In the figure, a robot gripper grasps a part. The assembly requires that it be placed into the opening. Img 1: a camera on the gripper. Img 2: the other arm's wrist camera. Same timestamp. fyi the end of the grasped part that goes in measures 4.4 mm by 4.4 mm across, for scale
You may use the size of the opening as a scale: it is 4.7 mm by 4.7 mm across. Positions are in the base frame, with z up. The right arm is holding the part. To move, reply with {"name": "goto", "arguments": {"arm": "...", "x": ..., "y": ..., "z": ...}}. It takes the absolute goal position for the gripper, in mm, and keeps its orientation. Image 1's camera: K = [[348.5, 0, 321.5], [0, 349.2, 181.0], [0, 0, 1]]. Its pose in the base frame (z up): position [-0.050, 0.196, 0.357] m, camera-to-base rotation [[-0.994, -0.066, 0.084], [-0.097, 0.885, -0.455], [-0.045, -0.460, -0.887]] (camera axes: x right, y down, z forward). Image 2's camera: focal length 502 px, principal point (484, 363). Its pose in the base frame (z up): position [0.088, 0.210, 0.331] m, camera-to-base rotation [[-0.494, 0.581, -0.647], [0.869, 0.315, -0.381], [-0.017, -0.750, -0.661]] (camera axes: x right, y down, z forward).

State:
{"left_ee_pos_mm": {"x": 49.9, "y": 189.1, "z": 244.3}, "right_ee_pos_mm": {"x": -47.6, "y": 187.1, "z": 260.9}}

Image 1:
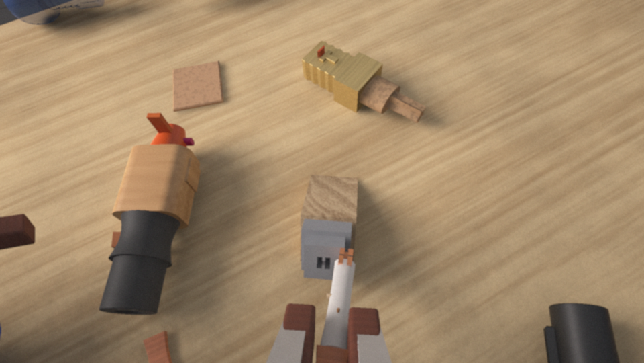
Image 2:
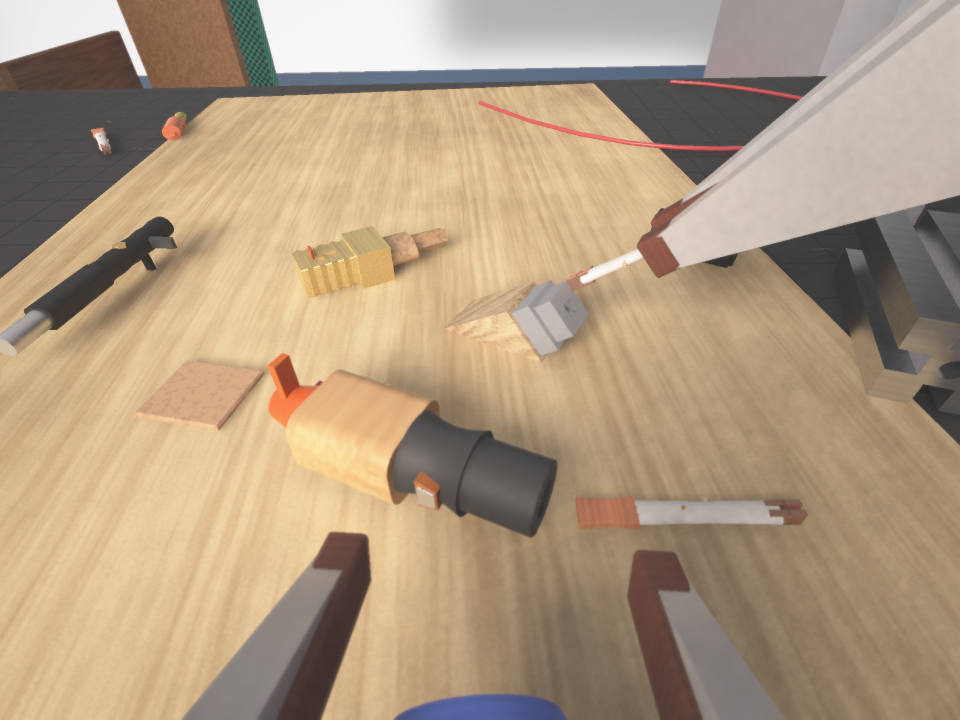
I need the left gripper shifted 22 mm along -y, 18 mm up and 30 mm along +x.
{"name": "goto", "arguments": {"arm": "left", "x": 79.9, "y": 167.1, "z": 262.3}}
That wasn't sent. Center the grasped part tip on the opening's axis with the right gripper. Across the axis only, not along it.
{"name": "goto", "arguments": {"arm": "right", "x": -39.8, "y": 190.3, "z": 257.0}}
